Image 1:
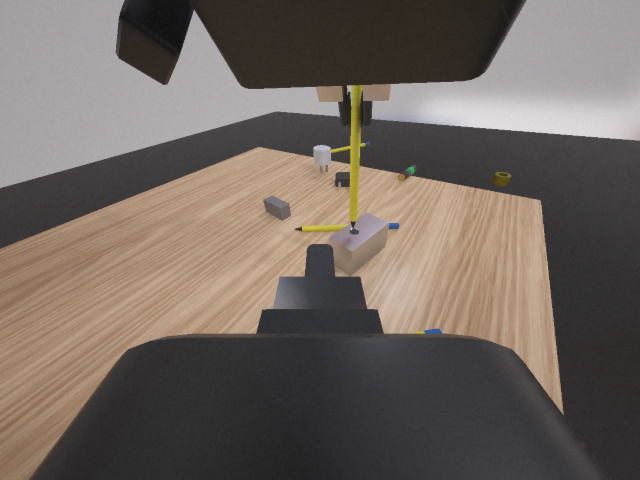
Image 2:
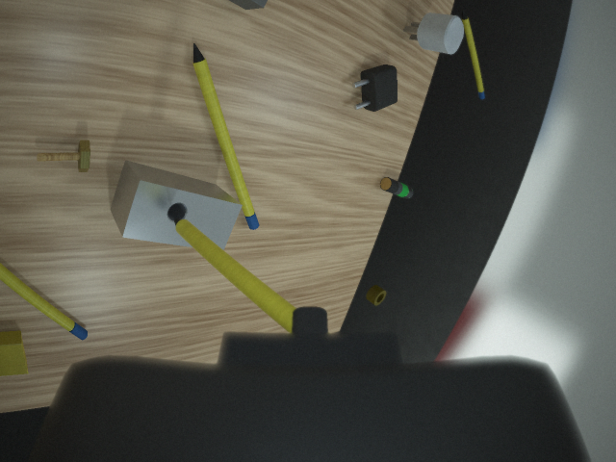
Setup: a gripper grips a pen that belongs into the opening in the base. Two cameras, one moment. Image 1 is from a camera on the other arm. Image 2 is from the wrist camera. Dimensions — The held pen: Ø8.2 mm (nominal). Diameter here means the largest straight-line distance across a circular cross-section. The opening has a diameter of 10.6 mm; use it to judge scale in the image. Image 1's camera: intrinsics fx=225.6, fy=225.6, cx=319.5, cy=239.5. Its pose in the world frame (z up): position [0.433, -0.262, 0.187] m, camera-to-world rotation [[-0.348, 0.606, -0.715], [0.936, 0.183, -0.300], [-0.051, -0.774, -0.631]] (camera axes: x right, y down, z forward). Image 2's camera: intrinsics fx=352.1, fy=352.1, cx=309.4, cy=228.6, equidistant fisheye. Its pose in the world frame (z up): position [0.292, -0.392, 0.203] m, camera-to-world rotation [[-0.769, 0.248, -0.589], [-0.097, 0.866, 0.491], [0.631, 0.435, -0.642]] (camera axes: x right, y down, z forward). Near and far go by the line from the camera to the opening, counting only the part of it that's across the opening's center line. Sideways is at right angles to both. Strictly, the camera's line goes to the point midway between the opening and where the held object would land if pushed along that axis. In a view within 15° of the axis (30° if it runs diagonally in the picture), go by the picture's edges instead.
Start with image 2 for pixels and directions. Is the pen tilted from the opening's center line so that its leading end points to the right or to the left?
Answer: Left

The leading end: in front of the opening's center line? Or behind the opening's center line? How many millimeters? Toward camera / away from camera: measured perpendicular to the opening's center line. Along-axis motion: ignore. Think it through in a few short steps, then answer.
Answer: Image 2: leading end at x=174, y=218, opening at x=177, y=212
Image 1: leading end at x=352, y=228, opening at x=354, y=231
Let g be the gap along the axis, d the offset away from image 2's camera, and s the offset to the right in image 2
s ≈ -3.3 mm
In image 2 it looks 1.1 mm out along the axis: 0.53 g + 0.85 d + 0.01 s = 1.1
In image 1 it looks 2.8 mm out along the axis: 0.8 g + 0.19 d + 0.57 s = 2.8
Solving: g = 6.5 mm, d = -2.7 mm
So: 2.7 mm in front

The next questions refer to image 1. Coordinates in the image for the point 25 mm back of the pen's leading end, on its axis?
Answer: x=353, y=207

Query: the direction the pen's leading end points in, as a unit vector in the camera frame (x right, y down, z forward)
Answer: [0.06, 0.82, 0.57]

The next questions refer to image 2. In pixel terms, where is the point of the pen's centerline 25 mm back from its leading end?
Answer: x=195, y=237

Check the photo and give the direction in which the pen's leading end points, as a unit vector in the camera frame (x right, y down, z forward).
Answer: [-0.69, -0.39, 0.61]

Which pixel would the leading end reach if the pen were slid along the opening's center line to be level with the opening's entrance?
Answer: x=170, y=213

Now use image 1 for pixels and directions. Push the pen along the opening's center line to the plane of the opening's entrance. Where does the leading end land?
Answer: x=352, y=233

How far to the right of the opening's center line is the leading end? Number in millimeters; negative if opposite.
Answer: -1.5

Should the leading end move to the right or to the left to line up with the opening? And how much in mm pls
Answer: 1.5 mm right
